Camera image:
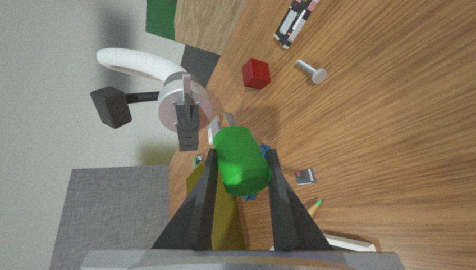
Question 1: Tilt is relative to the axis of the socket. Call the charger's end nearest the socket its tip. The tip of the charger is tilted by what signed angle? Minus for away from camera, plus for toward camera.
+3°

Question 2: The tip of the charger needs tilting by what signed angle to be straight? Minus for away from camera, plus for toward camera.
-3°

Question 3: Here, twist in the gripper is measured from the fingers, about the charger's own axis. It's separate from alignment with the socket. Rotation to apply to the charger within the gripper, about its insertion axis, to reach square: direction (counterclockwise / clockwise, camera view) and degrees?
counterclockwise, 23°

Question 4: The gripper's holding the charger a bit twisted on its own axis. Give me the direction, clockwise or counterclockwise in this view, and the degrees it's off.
Clockwise, 23°

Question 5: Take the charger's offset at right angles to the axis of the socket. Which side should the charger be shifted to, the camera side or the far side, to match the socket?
The far side, 60.5 mm.

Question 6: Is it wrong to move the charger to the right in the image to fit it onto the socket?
Yes

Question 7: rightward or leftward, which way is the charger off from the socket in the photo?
rightward

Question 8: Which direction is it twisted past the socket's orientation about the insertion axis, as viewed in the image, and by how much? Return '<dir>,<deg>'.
clockwise,10
